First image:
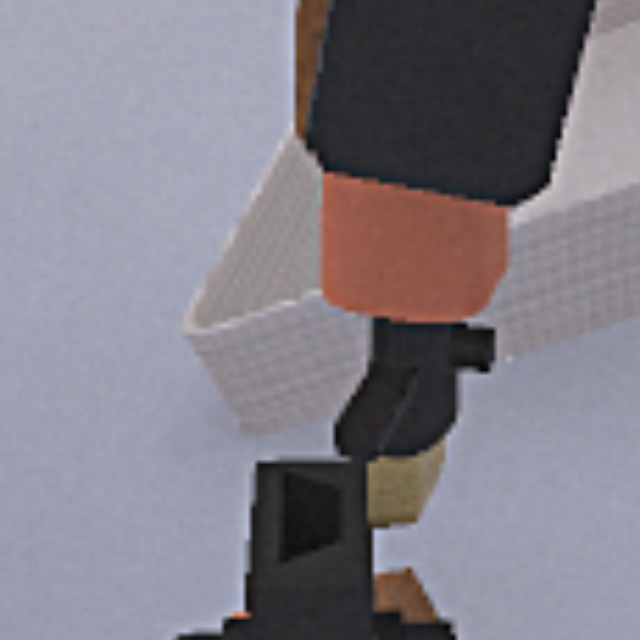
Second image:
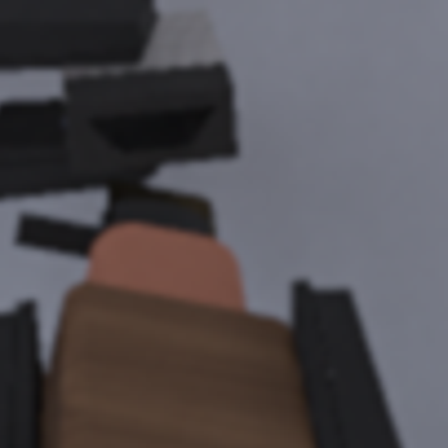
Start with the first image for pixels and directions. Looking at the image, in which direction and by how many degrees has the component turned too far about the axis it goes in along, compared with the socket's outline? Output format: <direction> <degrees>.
clockwise 16
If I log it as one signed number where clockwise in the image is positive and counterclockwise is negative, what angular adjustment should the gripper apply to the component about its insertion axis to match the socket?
-16°
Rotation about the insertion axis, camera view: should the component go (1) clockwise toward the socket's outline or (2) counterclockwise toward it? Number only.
2
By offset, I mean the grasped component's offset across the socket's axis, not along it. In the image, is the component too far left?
No
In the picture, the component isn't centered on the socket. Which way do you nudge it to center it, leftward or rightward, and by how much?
Leftward, 6.7 mm
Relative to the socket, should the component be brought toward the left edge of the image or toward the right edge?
It should be brought toward the left edge.
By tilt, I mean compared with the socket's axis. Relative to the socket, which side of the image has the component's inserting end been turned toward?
Left
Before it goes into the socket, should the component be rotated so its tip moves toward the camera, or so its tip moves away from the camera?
It should be rotated so its tip moves toward the camera.
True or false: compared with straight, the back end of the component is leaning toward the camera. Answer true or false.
true
